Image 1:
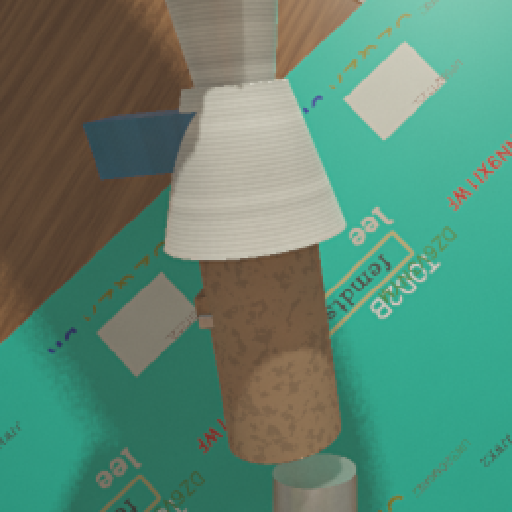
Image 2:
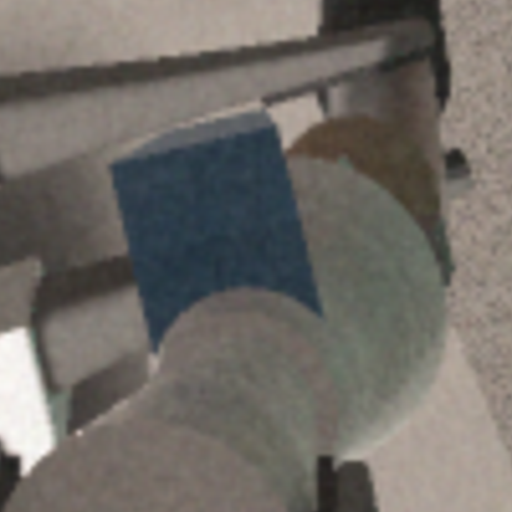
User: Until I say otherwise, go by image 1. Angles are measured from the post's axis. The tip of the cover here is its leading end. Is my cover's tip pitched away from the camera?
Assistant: Yes.
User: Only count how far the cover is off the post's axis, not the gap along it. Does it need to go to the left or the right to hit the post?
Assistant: right
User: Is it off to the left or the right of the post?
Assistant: left
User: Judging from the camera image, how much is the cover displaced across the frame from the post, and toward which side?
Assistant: 5 mm toward the left
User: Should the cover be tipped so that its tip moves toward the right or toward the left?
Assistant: Its tip should move toward the left.
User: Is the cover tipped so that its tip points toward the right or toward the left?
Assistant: Its tip points toward the right.
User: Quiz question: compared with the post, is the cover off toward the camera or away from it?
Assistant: Toward it
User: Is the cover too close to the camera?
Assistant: Yes.
